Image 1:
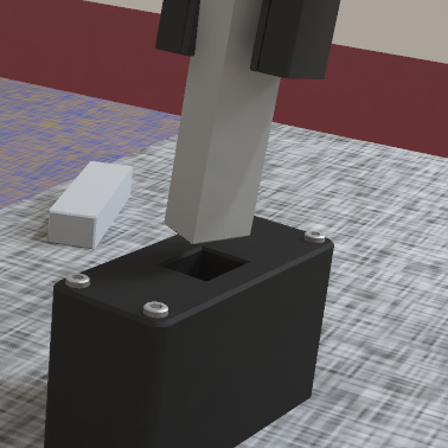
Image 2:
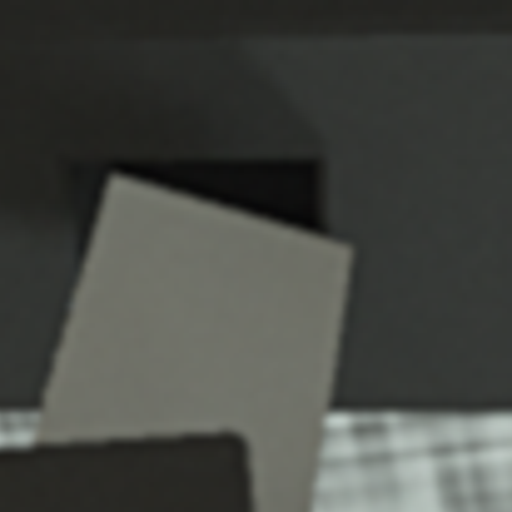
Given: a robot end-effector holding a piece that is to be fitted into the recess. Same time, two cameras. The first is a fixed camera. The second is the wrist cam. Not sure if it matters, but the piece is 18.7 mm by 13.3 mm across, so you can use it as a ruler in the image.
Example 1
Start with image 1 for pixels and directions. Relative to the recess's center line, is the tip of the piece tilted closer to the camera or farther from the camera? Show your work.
If it were straight, the piece would be seen about 71° from end-on
It's seen about 67° from end-on
Its back end leans 71 - 67 = 4° closer to the camera, so its tip points farther from the camera
Answer: farther
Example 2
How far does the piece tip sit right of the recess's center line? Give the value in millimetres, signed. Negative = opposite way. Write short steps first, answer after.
Tip at [206, 231], recess at [204, 263]
Gap along the axis ≈ 8.0 mm
Pushed straight in, it lands at [203, 259]
Its miss has a component of 1.0 px left
Scale that way ≈ 3.76 px/mm
Offset = 1.0 / 3.76 = 0.3 mm
Answer: -0.3
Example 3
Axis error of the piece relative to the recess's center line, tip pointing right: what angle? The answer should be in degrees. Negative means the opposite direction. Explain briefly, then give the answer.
Tip at [206, 231]
50 mm back along its center line: [239, 47]
If it were straight, that would be at [227, 42]
The difference has a component of 12.2 px right
At about 4.04 px/mm, that's 12.2 / 4.04 = 3.0 mm
Its back end leans asin(3.0 / 50) = 3° that way, so its tip points left
Answer: -3
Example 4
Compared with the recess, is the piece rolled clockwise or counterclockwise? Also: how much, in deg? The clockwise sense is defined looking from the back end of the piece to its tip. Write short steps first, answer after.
Across its tip, its midline runs from [179, 235] to [232, 227]
Matched to the recess, that would run from [187, 239] to [224, 223]
So it's rolled about 20° clockwise
Answer: 20° clockwise
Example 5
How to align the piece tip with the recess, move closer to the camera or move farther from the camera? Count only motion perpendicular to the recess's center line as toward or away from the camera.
closer
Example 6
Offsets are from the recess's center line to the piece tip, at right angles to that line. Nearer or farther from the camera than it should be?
farther
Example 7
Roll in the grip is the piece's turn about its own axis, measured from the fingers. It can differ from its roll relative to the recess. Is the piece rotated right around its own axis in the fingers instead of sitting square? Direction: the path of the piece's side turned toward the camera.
no
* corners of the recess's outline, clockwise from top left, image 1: [160, 264], [202, 247], [246, 261], [205, 280]
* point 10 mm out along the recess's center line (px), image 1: [208, 227]
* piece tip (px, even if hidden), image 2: [209, 276]
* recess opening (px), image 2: [196, 245]
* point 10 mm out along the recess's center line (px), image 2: [182, 306]
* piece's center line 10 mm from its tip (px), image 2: [192, 351]
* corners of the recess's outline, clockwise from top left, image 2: [67, 165], [316, 163], [323, 322], [82, 322]
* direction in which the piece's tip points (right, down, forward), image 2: [0.16, -0.56, 0.81]
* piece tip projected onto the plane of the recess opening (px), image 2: [220, 227]
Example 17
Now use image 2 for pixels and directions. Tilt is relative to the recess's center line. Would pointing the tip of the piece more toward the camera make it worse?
Yes
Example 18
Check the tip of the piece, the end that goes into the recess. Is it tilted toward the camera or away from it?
Toward the camera
